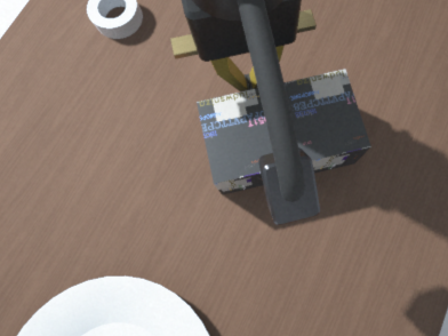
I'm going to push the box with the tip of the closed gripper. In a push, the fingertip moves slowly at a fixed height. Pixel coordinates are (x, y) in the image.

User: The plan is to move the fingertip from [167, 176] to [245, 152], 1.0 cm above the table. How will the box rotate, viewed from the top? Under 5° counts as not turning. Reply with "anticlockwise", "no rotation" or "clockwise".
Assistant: no rotation
